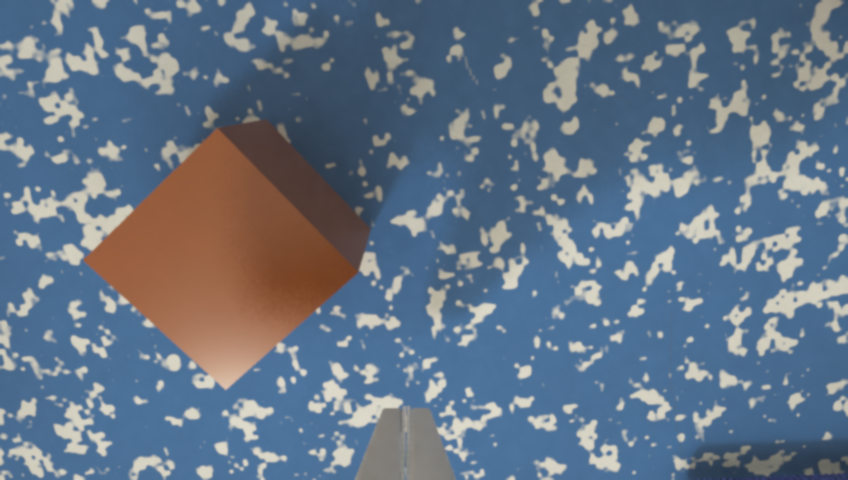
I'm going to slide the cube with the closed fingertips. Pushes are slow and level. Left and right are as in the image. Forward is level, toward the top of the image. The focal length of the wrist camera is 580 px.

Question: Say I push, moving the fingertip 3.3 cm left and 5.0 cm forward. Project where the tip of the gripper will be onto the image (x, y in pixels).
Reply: (260, 229)

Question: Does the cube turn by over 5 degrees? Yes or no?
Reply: Yes

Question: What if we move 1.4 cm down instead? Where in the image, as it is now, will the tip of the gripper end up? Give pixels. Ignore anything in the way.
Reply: (406, 393)

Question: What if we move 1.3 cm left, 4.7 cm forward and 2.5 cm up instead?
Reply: (335, 275)

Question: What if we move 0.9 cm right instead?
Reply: (441, 420)

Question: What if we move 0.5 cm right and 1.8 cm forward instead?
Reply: (427, 354)
